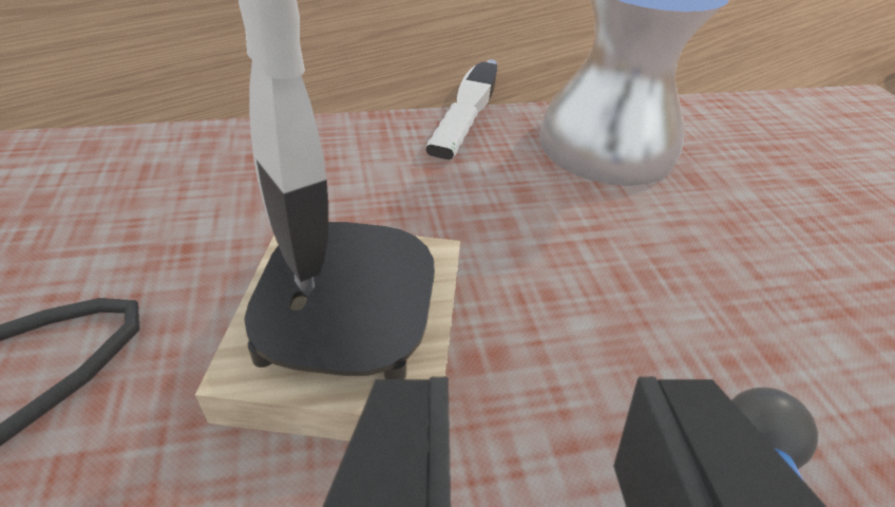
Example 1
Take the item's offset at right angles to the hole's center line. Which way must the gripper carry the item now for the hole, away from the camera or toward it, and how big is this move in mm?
Away from the camera, 5.6 mm.
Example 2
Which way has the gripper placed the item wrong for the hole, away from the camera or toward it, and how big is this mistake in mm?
Toward the camera, 5.6 mm.
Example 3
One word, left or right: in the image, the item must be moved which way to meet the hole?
left
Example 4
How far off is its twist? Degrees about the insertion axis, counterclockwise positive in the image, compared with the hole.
+42
